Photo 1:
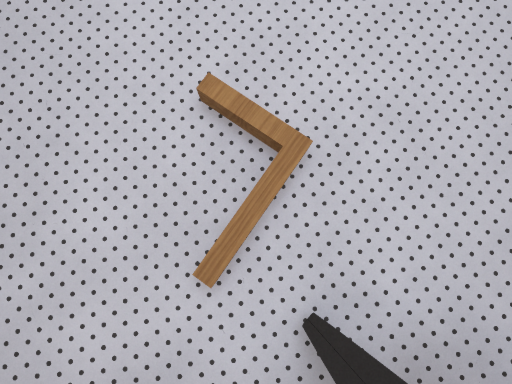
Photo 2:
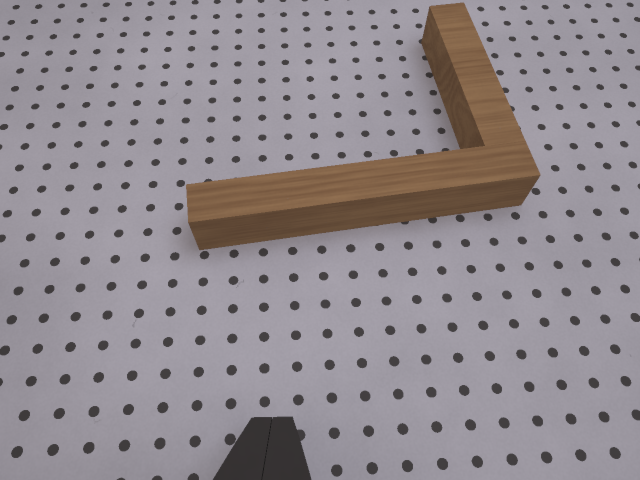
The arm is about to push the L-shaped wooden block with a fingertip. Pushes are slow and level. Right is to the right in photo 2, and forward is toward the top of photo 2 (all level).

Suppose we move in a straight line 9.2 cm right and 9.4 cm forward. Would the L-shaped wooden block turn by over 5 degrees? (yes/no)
yes
